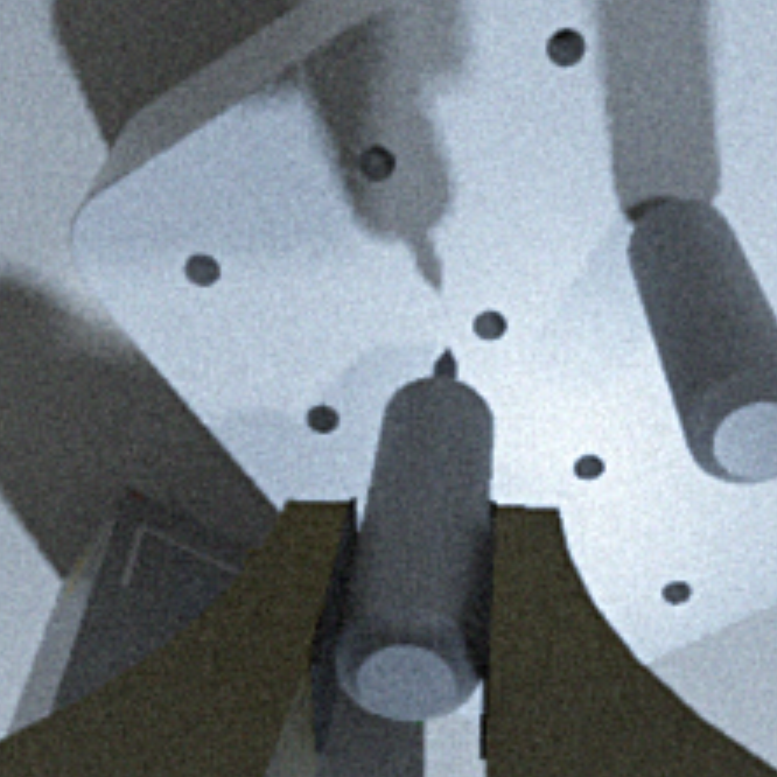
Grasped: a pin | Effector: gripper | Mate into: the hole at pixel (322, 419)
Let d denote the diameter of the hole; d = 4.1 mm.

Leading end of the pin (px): (448, 348)
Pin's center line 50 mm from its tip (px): (410, 647)
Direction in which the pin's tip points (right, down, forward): [0.06, -0.48, 0.87]
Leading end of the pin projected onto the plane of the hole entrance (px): (447, 323)
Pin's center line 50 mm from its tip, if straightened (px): (459, 657)
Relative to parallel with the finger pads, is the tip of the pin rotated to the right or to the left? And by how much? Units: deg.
0°
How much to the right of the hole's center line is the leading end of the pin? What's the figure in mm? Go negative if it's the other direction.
14.1
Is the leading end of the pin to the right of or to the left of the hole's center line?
Right
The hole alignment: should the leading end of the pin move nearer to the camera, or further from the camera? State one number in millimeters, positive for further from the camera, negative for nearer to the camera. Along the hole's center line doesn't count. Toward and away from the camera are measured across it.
13.7
